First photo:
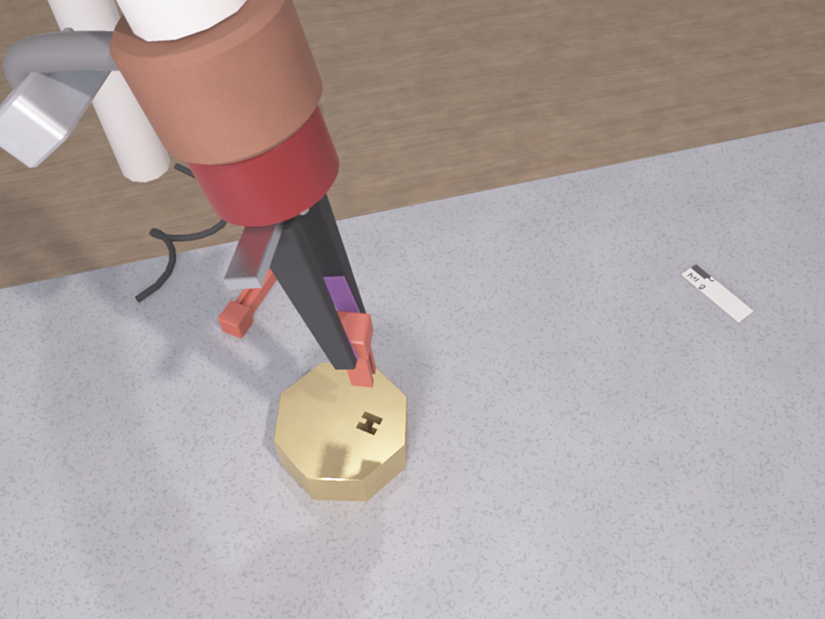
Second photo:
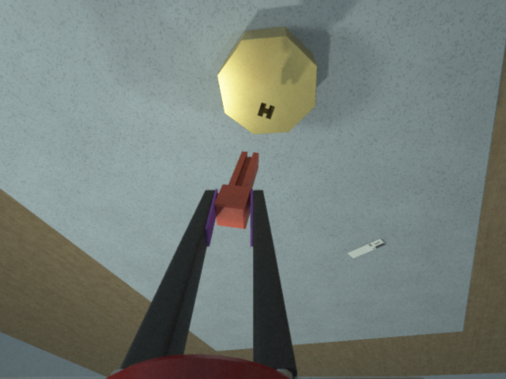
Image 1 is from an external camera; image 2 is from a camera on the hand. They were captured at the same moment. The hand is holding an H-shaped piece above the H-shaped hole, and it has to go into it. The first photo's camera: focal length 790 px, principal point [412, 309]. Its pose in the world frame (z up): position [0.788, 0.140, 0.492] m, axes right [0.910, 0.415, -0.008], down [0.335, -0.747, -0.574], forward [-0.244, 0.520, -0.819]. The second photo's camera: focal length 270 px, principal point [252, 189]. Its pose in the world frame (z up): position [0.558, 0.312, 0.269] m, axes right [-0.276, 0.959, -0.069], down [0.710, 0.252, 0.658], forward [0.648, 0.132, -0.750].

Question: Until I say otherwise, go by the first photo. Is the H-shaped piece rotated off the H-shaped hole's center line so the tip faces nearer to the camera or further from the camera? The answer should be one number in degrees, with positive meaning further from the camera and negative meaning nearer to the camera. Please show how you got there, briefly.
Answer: If it were straight, the H-shaped piece would be seen about 30° from end-on
It's seen about 25° from end-on
Its tail end leans 30 - 25 = 5° nearer to the camera, so its tip points further from the camera
So: 5

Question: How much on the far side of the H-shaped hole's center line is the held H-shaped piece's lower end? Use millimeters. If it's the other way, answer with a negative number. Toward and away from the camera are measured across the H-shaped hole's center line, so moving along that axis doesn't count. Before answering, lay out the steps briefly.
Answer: The first photo: tip at [364, 377], H-shaped hole at [369, 423]
The second photo: tip at [250, 158], H-shaped hole at [266, 111]
Let g be the gap along the axis, d the offset away from the first photo's camera, and s the offset to the right in the first photo
s ≈ -0.1 mm
In the first photo it looks 25.5 mm out along the axis: 0.46 g + 0.89 d = 25.5
In the second photo it looks 33.7 mm out along the axis: 0.42 g - 0.28 d + 0.86 s = 33.7
Solving: g = 74.0 mm, d = -9.6 mm
So: -9.6

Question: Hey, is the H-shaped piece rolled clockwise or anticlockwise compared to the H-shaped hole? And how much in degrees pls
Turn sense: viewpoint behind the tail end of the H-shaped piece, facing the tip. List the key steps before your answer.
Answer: Across its tip, its midline runs from [354, 376] to [373, 378]
Matched to the H-shaped hole, that would run from [355, 373] to [372, 380]
So it's rolled about 17° anticlockwise
So: 17 degrees anticlockwise
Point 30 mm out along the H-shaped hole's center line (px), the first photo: [366, 400]
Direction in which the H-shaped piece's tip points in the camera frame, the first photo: [0.06, 0.48, 0.87]
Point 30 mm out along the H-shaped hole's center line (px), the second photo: [265, 126]
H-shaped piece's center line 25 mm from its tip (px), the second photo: [243, 179]
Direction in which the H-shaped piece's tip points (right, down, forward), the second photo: [0.18, -0.62, 0.76]
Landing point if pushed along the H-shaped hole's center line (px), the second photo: [256, 113]
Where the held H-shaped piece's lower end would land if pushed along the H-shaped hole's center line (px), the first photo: [370, 435]
